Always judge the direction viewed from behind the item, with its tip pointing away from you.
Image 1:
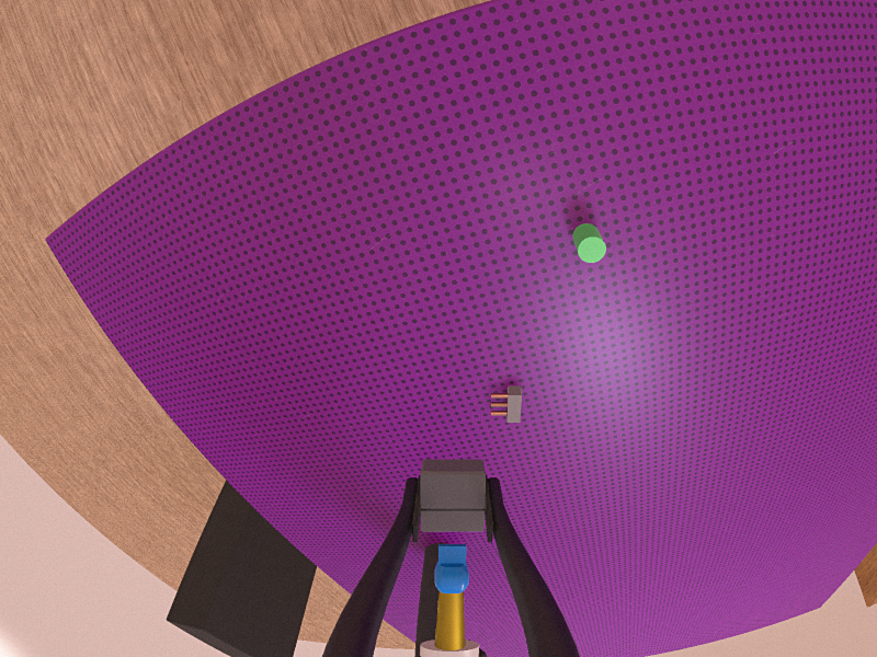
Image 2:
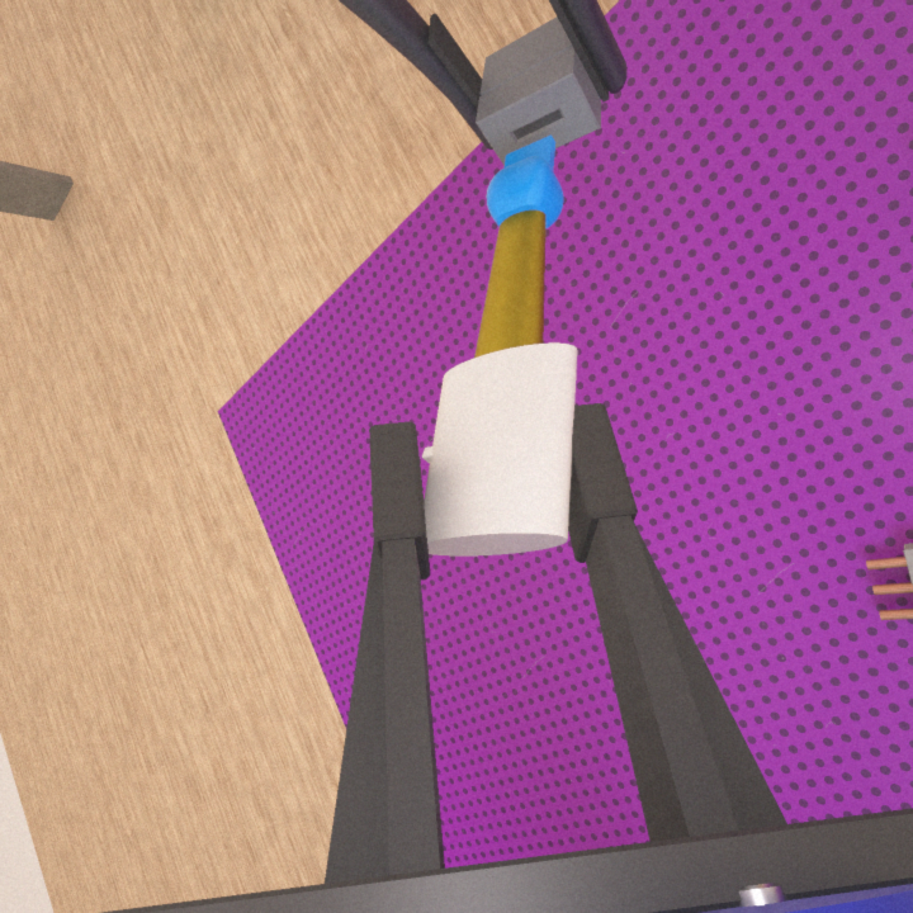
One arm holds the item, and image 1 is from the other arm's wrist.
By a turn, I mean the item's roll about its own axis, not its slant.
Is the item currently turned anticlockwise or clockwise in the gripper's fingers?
Anticlockwise
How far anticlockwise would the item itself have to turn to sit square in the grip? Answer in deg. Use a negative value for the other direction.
-32
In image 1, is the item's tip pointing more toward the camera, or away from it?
Toward
